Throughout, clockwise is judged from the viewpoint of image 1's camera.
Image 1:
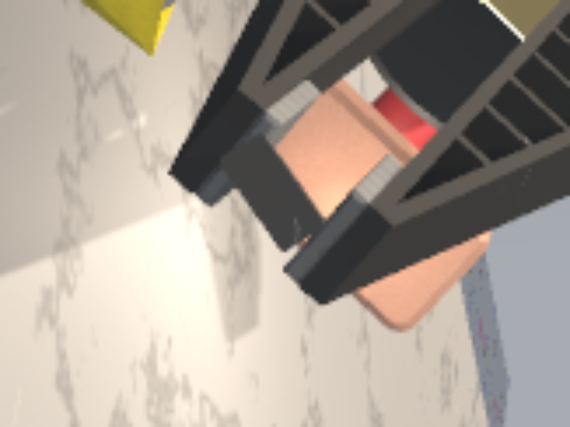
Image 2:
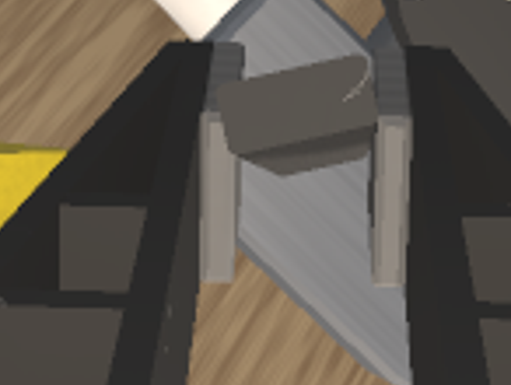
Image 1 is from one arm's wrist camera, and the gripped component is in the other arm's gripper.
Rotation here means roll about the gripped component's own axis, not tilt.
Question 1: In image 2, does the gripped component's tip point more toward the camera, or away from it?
away
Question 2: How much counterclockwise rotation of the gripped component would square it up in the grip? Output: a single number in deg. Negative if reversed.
14
